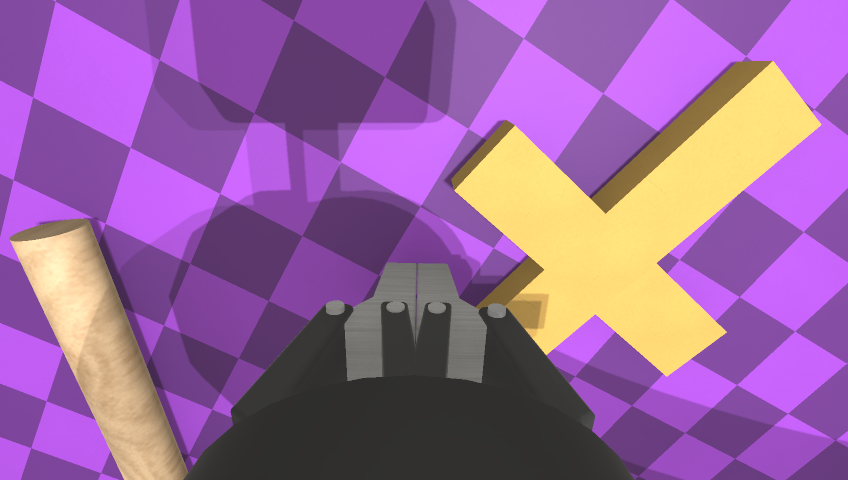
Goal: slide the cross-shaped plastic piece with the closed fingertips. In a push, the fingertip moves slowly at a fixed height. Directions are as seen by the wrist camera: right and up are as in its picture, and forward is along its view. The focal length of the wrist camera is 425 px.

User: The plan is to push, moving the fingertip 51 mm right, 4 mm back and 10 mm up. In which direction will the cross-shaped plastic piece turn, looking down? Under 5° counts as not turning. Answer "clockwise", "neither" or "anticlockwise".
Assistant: neither

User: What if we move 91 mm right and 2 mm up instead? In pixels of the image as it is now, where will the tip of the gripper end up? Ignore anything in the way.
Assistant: [691, 280]

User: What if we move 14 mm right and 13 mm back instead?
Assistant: [463, 292]
